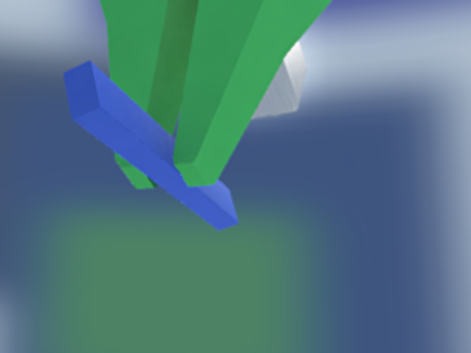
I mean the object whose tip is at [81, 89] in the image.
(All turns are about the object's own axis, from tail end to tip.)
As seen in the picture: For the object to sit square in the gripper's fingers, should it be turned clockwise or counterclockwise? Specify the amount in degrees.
Clockwise, 19°
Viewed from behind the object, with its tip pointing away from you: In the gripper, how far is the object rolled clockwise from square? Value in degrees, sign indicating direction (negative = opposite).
19
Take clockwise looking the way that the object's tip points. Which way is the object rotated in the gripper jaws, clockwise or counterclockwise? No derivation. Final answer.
Clockwise
